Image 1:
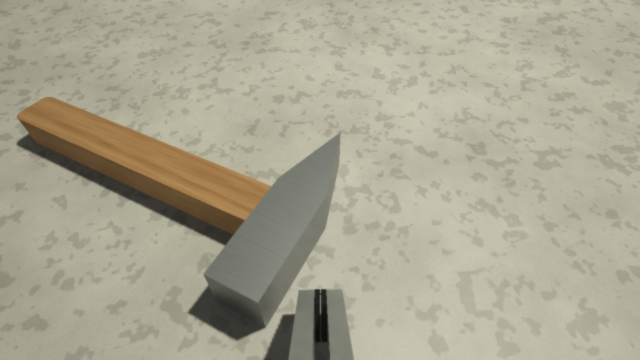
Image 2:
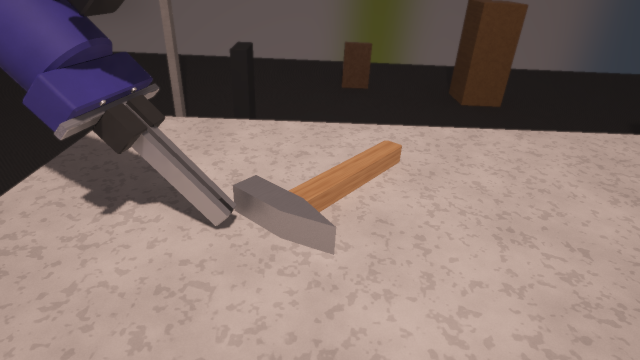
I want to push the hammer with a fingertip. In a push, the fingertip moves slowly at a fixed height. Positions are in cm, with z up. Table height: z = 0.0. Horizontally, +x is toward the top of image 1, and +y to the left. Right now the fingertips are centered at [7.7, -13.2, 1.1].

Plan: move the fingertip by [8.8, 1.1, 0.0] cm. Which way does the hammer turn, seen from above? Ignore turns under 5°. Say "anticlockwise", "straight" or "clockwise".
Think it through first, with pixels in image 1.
The push goes from [320, 307] to [301, 156].
In image 1, it goes mostly up.
The center of mass is at [268, 220].
The push's line passes right of the center of mass.
Pushing up, right of the center of mass, turns it counterclockwise.
Answer: anticlockwise

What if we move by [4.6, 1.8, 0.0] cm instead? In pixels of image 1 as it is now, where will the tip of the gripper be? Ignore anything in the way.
[284, 217]

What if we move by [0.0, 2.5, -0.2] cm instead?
[262, 308]

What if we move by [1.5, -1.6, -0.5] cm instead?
[355, 280]

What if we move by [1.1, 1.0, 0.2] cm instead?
[297, 280]

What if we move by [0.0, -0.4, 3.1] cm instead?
[332, 271]
